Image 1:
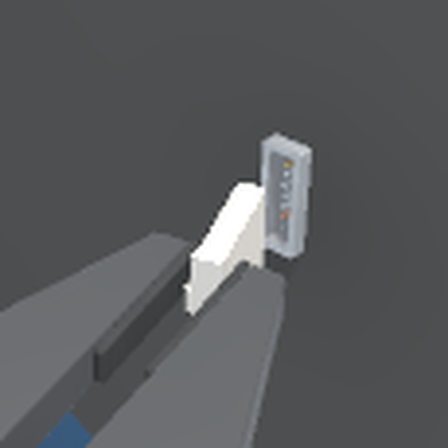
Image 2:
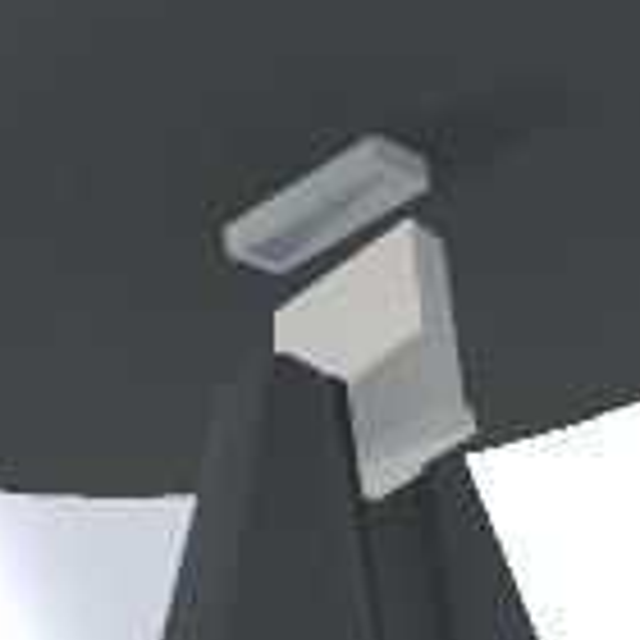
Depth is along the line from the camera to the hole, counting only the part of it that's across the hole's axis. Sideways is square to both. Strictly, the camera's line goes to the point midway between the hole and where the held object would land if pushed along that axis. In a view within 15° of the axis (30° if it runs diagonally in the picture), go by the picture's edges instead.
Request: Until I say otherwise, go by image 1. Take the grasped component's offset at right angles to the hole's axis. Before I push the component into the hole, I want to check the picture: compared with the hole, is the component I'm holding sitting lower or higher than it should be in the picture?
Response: lower
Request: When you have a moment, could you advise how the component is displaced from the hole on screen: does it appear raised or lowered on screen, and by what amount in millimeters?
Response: Lowered, 1.4 mm
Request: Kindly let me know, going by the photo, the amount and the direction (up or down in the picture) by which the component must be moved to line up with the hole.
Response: Up, 1.4 mm
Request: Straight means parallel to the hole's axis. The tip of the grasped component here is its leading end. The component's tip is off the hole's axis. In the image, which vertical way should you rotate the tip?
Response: Down
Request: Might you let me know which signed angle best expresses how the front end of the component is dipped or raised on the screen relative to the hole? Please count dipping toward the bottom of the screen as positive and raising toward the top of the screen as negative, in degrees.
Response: -19°
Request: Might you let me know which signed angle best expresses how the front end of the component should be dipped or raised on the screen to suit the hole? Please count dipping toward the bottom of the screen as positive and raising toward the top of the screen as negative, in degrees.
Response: +19°
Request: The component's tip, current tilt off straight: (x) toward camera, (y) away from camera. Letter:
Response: y
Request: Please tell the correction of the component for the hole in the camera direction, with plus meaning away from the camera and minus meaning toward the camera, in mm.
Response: -1.6 mm
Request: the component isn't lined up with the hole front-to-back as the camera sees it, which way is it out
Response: back, away from the camera
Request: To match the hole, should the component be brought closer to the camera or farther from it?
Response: Closer
